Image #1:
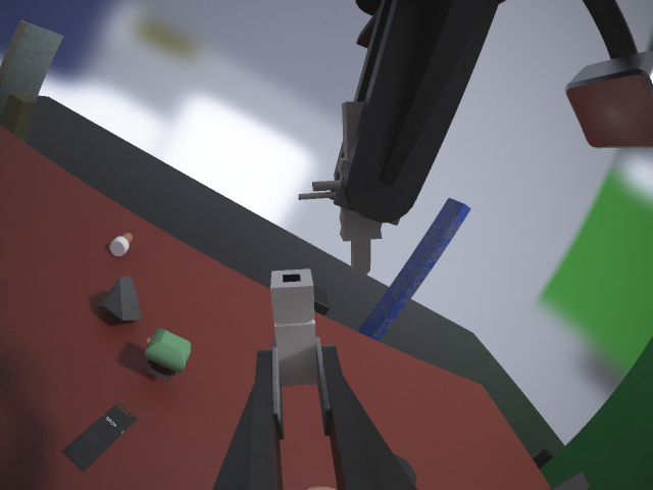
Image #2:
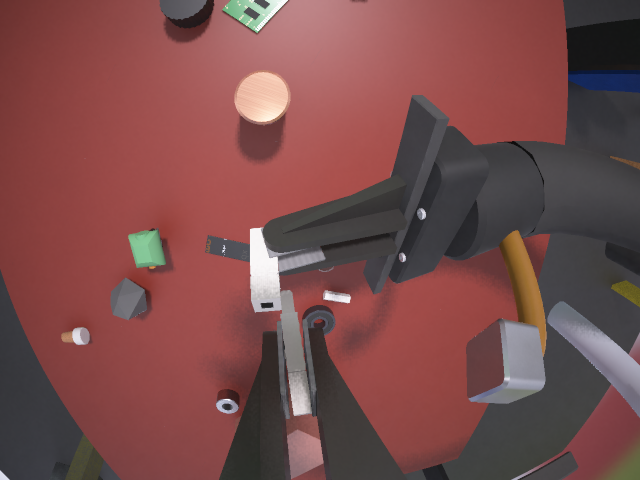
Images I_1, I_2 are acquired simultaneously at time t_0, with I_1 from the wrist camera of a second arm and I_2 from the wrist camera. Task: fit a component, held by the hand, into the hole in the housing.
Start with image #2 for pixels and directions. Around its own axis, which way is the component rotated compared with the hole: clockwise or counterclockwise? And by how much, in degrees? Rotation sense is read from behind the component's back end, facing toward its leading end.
Clockwise, 1 degree
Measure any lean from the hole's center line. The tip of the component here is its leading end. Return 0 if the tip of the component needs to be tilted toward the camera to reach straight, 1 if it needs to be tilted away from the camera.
1
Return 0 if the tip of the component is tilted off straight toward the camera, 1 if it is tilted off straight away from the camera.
0
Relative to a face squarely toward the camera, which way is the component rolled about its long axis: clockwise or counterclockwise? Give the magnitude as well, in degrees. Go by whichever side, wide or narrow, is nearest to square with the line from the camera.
Hard to tell from this view: probably between 19 degrees clockwise and 20 degrees counterclockwise. A closer look or another angle would help.
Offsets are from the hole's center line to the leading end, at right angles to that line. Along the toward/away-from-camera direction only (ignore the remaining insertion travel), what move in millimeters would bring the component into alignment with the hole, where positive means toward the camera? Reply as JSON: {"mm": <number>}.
{"mm": -17.9}
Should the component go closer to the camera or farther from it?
Farther
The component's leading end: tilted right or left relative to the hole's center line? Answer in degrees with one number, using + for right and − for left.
-2
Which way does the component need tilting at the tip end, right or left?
Right
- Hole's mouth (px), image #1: [291, 277]
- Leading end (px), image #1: [360, 272]
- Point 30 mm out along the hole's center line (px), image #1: [286, 168]
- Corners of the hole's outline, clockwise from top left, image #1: [283, 275], [299, 274], [300, 280], [283, 281]
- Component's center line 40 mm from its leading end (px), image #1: [358, 108]
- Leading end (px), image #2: [285, 292]
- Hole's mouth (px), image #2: [267, 305]
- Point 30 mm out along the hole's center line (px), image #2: [272, 379]
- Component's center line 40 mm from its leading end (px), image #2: [302, 409]
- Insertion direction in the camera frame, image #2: [-0.14, -0.79, 0.59]
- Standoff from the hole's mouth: 4.0 mm
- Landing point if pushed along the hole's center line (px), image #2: [284, 282]
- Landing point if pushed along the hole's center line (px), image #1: [360, 286]
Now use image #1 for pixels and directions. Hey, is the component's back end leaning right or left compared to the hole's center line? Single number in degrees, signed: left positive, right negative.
2
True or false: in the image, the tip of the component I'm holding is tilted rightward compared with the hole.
True
